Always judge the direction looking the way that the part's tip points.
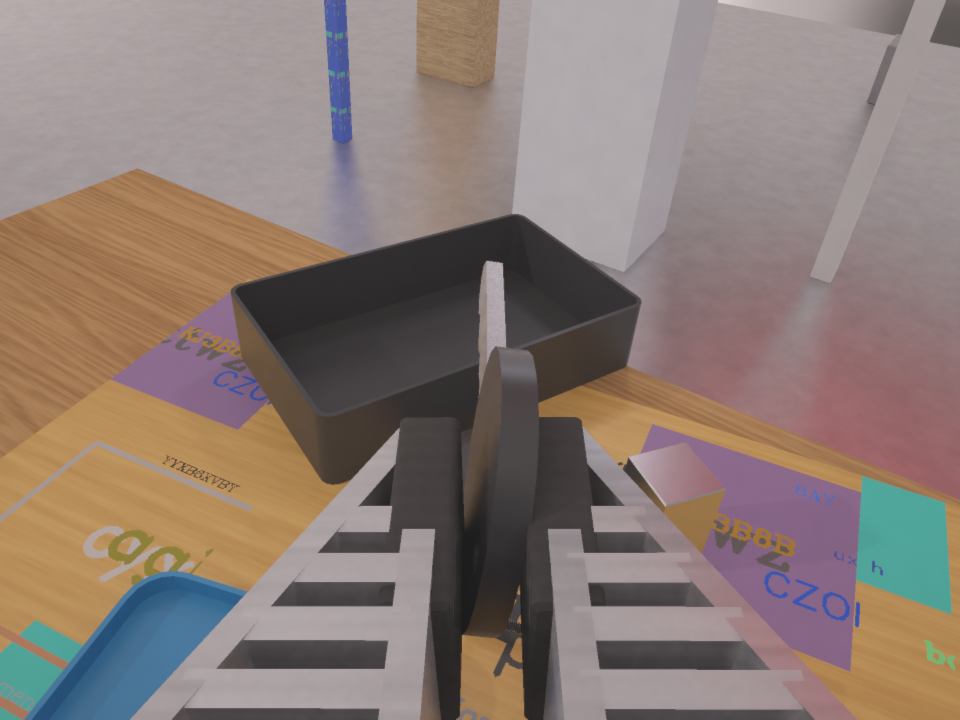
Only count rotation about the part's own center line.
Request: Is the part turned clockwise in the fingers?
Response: yes
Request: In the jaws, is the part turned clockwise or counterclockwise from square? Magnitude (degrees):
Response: clockwise, 10°
